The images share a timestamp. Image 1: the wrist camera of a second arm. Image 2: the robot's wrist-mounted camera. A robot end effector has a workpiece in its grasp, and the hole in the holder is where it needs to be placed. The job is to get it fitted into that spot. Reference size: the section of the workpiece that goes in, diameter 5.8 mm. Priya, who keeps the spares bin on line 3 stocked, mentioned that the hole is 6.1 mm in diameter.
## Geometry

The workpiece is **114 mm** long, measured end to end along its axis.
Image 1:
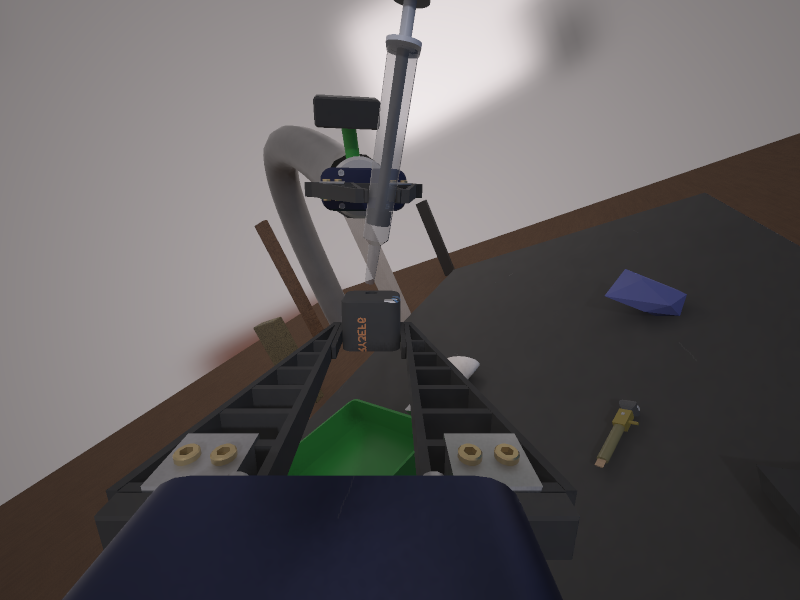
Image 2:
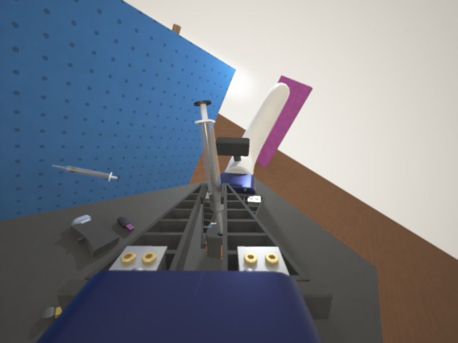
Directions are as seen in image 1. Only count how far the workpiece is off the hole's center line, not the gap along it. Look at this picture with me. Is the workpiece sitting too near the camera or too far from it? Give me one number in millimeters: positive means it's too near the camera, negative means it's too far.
-4.1 mm
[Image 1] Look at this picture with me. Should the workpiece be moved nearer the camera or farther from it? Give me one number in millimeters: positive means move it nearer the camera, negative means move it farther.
+4.1 mm
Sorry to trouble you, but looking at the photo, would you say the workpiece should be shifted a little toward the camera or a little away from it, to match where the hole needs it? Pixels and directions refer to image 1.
toward
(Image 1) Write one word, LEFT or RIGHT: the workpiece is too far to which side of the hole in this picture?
LEFT
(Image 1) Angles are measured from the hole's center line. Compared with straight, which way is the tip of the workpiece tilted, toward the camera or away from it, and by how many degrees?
Away from the camera, 12°
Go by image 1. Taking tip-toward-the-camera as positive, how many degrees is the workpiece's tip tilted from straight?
-12 degrees
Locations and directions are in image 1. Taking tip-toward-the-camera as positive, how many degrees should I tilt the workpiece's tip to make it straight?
12 degrees
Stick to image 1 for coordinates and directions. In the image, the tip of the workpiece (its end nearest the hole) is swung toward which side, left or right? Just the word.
left
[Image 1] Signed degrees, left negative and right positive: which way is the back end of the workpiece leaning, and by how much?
+9°
